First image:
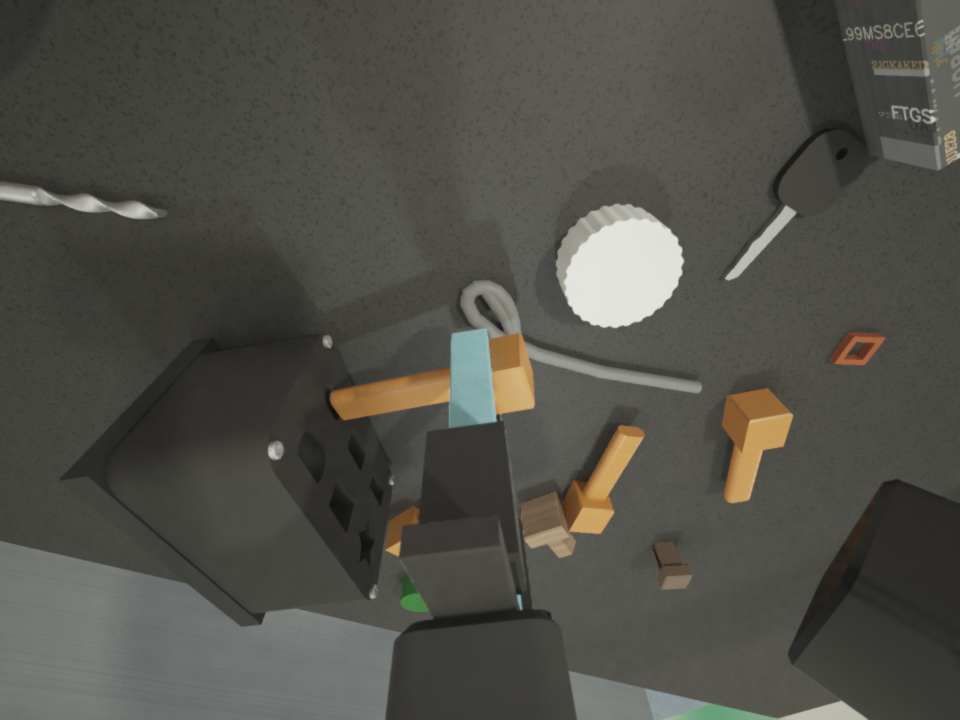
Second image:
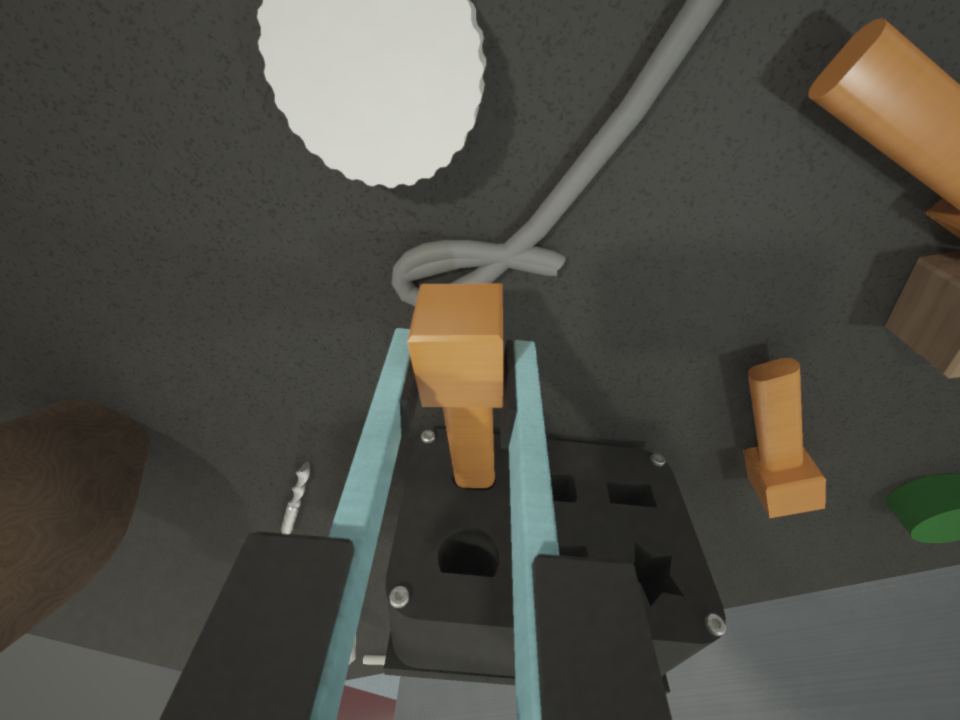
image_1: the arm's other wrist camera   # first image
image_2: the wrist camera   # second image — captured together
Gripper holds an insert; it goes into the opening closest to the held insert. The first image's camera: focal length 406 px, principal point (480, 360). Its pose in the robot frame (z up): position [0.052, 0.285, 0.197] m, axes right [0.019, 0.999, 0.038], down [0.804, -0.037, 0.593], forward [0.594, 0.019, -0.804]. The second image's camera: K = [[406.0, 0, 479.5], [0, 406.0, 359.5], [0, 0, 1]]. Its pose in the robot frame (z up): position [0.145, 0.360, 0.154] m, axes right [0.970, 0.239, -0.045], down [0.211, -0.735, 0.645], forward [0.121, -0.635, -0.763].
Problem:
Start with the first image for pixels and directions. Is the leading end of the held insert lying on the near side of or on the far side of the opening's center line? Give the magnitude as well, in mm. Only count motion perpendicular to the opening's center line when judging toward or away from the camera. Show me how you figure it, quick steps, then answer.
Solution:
The first image: tip at (340, 405), opening at (332, 402)
The second image: tip at (474, 478), opening at (473, 478)
Let g be the gap along the axis, d the offset away from the first image's camera, and s the offset downward in the first image
s ≈ 1.7 mm
In the first image it looks 2.7 mm out along the axis: 0.91 g + 0.41 d = 2.7
In the second image it looks 0.4 mm across the axis (right is positive): 0.57 d + 0.82 s = 0.4
Solving: g = 3.8 mm, d = -1.7 mm
=> Near side, 1.7 mm

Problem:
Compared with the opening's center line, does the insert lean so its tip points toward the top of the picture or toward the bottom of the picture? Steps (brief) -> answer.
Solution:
Tip at (340, 405)
50 mm back along its center line: (447, 384)
If it were straight, that would be at (452, 388)
The difference has a component of 4.5 px toward the top of the picture
At about 2.4 px/mm, that's 4.5 / 2.4 = 1.9 mm
Its rear end leans asin(1.9 / 50) = 2° that way, so its tip points toward the bottom of the picture
=> Down

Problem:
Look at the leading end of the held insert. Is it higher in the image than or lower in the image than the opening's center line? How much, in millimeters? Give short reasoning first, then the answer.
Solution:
Tip at (340, 405), opening at (332, 402)
Gap along the axis ≈ 3.8 mm
Pushed straight in, it lands at (331, 406)
Its miss has a component of 3.9 px toward the bottom of the picture
Scale that way ≈ 2.28 px/mm
Offset = 3.9 / 2.28 = 1.7 mm
=> Lower, 1.7 mm

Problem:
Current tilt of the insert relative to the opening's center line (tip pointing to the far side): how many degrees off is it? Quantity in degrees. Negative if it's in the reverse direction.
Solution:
9

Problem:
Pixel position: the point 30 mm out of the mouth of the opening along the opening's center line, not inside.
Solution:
(399, 392)

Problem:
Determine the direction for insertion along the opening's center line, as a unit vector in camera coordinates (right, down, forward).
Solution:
[-0.99, 0.15, 0.06]

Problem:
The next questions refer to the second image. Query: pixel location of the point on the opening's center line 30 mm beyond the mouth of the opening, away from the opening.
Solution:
(481, 429)

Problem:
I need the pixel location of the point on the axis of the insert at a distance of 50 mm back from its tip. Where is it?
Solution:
(466, 396)

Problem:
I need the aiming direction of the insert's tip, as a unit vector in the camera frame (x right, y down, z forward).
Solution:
[0.04, 0.69, 0.72]

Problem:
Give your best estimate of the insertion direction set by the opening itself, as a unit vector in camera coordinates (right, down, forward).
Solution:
[-0.10, 0.76, 0.65]

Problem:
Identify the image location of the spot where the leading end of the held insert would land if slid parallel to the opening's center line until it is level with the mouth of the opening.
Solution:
(473, 483)

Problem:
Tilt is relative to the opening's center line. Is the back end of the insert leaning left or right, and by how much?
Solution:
Left, 7°

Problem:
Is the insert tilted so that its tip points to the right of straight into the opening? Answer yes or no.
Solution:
yes
